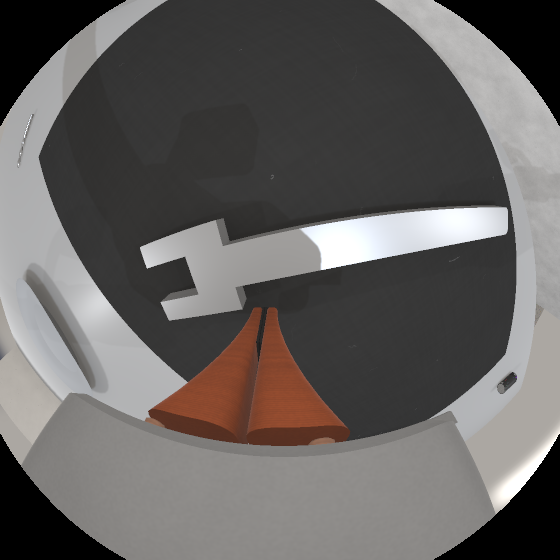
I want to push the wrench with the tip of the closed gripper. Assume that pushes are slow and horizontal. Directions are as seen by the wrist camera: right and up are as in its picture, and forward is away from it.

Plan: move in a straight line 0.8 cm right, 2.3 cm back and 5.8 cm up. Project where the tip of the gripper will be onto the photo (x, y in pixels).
(280, 192)

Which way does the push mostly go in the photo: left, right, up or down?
up

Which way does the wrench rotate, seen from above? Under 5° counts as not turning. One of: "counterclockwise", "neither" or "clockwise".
clockwise
